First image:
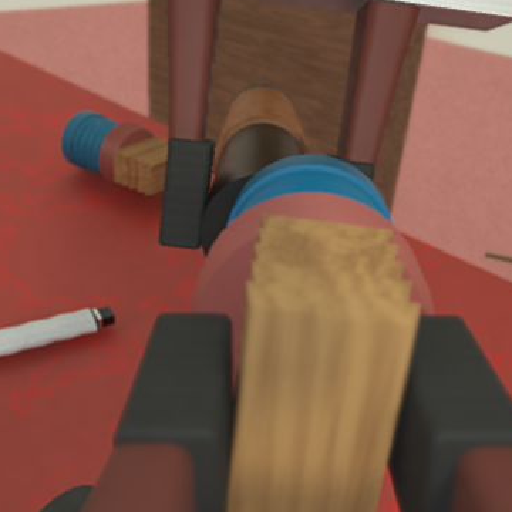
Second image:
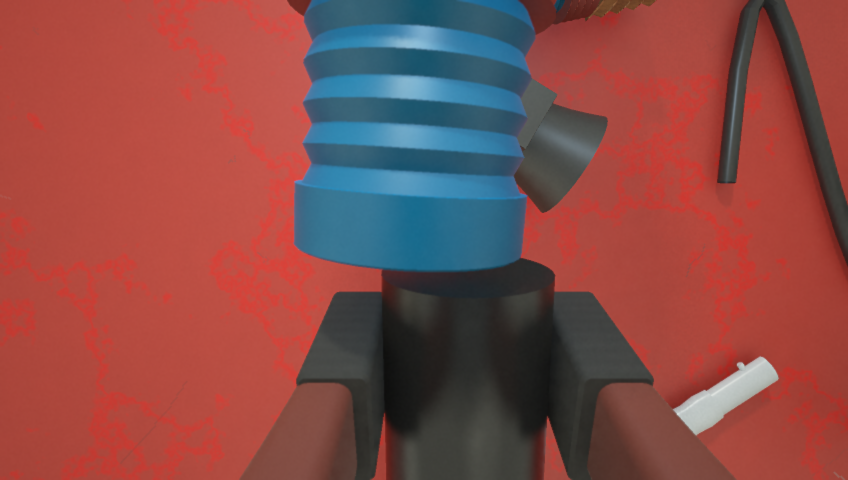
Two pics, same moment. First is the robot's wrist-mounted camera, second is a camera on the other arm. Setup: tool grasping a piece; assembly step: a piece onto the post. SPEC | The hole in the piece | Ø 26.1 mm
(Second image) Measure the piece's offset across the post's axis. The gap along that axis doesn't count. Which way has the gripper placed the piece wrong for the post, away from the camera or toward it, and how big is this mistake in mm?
Toward the camera, 3 mm.

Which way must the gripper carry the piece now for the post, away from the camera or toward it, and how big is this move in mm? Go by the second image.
Away from the camera, 3 mm.

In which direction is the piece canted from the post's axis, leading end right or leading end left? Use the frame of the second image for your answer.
left

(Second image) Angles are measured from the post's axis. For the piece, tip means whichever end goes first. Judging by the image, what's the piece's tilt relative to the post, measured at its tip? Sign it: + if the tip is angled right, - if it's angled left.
-3.6°

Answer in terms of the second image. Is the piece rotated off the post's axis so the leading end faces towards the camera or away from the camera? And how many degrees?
towards, 1.7 deg

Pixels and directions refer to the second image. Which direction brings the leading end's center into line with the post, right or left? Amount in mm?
right, 8 mm
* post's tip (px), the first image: (263, 235)
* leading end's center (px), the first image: (309, 232)
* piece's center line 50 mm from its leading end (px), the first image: (310, 369)
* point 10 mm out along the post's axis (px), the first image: (263, 252)
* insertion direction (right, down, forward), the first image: [0.00, -0.32, 0.95]
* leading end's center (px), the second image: (409, 245)
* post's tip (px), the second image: (467, 270)
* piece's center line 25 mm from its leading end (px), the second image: (419, 58)
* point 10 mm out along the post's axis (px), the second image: (468, 204)
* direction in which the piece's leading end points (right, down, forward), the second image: [-0.06, 0.98, 0.18]
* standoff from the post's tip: 5 mm
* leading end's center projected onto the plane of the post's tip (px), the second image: (409, 276)
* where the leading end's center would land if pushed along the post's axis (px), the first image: (307, 225)

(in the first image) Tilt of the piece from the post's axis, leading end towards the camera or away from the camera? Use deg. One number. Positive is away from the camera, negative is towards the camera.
-0.7
